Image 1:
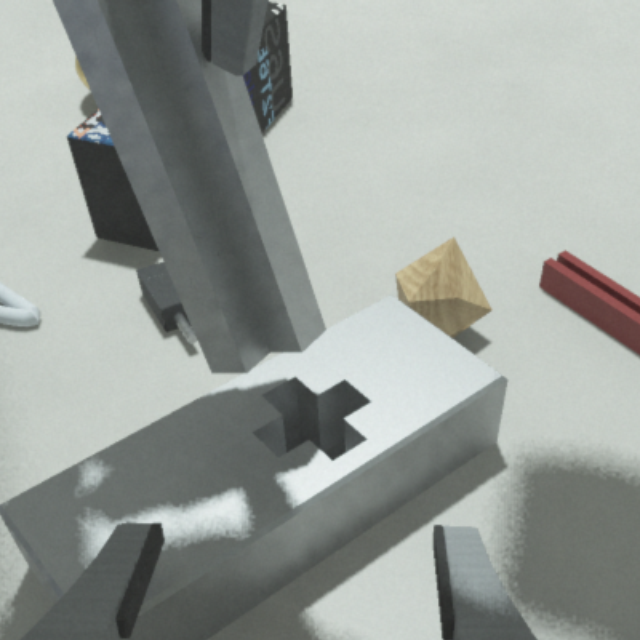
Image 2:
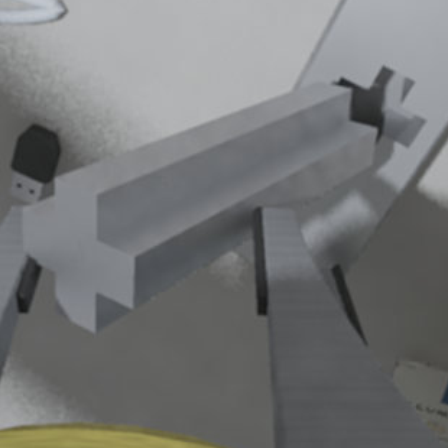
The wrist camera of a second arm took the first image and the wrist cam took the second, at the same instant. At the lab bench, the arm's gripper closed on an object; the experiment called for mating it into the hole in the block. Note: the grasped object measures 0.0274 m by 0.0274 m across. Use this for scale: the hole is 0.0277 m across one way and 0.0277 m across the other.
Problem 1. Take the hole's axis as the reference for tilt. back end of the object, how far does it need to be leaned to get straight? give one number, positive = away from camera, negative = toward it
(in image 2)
+5°

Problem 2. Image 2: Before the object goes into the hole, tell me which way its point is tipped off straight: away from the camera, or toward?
Away

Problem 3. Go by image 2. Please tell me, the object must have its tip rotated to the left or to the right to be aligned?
To the left.

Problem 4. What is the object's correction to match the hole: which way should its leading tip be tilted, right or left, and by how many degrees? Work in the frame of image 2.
Left, 22 degrees

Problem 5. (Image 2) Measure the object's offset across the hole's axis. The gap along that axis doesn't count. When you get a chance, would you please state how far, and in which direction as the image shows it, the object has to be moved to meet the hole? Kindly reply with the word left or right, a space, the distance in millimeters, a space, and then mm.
right 11.1 mm

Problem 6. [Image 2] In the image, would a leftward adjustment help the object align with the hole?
No

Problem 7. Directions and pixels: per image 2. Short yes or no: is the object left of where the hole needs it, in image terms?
Yes

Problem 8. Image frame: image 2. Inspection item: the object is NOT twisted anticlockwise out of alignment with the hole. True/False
False
